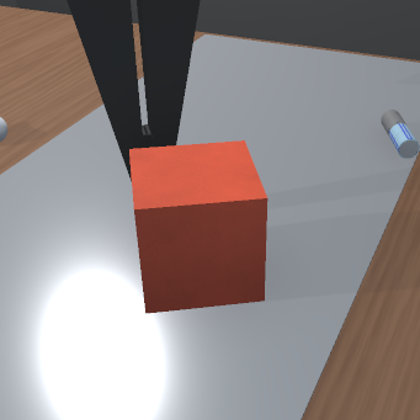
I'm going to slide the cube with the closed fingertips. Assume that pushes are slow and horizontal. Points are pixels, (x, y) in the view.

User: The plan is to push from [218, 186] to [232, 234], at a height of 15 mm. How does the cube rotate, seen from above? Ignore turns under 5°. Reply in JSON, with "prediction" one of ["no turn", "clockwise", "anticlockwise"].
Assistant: {"prediction": "clockwise"}
